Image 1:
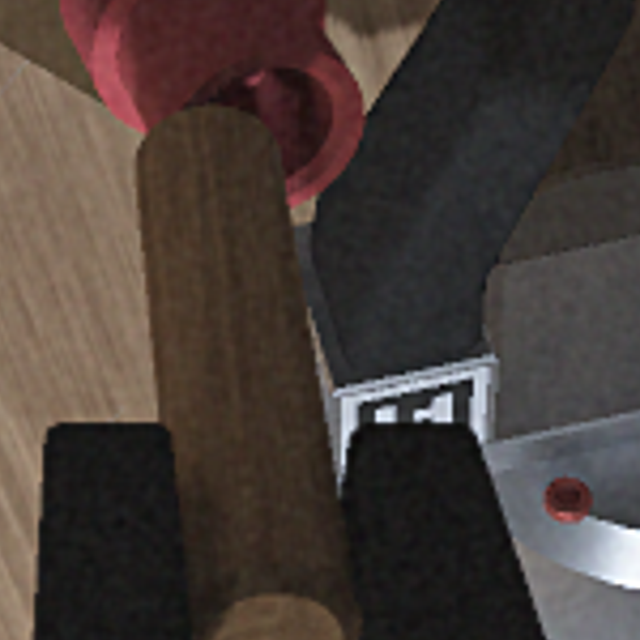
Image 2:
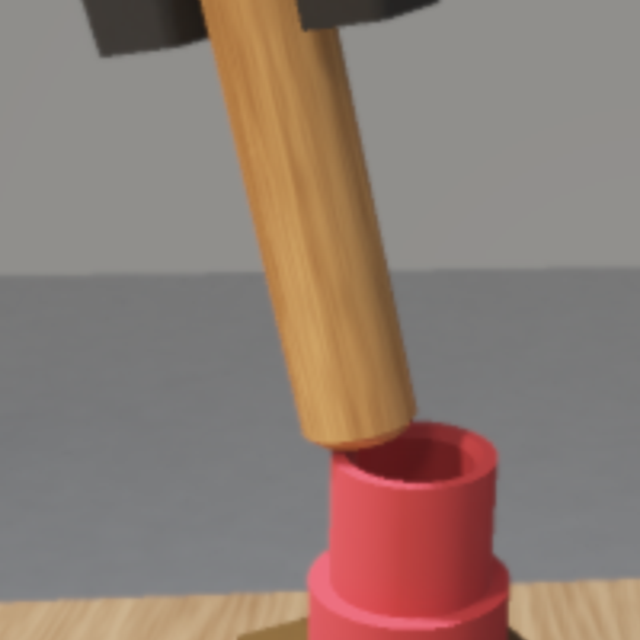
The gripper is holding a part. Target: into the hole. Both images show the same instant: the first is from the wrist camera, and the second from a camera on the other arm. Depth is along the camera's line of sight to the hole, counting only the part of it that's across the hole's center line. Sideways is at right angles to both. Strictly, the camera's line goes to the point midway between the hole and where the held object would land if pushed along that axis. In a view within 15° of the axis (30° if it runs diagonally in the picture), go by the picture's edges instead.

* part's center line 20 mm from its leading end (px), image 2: (318,232)
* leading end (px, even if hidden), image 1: (205,155)
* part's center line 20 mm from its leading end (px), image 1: (228,322)
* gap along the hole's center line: 0.0012 m
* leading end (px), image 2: (363,433)
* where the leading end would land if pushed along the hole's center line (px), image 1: (201,146)
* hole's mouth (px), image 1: (267,135)
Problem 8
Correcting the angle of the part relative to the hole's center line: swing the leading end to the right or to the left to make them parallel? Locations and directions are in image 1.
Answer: left
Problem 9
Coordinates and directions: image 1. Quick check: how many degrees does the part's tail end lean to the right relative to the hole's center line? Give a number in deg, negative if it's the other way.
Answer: -12
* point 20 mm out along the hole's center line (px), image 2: (422,254)
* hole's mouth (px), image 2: (415,453)
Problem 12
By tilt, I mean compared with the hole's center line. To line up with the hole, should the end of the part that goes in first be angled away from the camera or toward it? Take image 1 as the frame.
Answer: toward
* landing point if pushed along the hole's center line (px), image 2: (363,444)
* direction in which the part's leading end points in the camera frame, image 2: [0.14, 0.93, 0.34]
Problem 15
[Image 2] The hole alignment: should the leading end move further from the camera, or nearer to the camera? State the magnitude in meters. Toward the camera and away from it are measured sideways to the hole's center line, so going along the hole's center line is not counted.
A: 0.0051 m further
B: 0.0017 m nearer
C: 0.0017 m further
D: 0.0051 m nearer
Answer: B
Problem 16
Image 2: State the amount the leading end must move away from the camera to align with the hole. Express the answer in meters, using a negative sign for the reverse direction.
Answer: -0.0017
